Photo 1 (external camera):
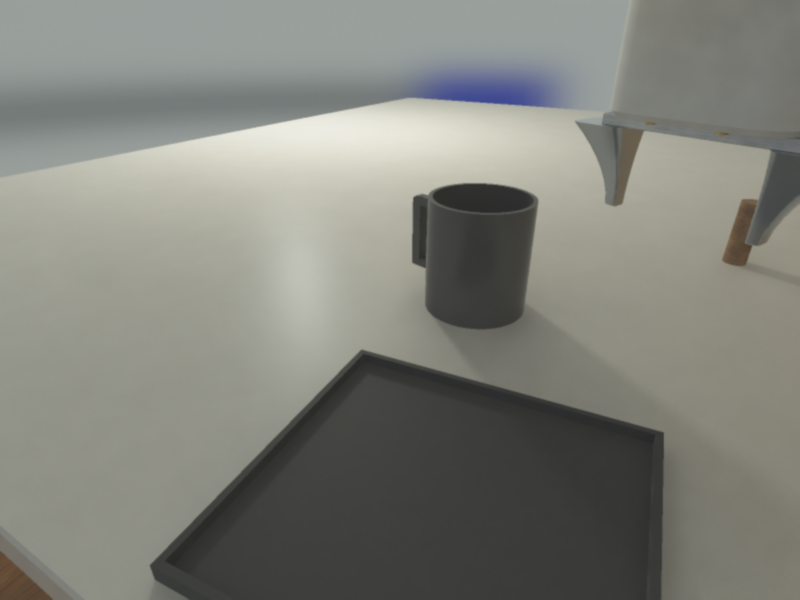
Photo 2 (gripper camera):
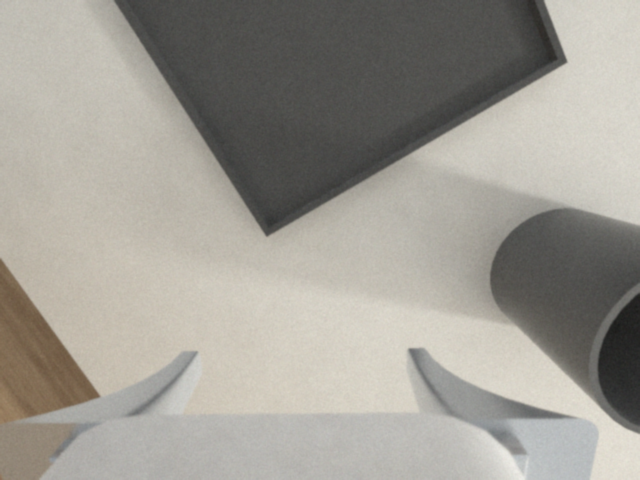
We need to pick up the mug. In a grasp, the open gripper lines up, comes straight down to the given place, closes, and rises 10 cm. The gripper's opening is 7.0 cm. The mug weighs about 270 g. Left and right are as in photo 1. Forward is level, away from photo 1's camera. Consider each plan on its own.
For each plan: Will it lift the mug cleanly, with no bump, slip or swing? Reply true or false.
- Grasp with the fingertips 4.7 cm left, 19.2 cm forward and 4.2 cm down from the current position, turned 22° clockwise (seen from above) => false
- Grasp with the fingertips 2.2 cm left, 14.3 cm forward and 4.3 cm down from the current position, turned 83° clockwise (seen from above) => false
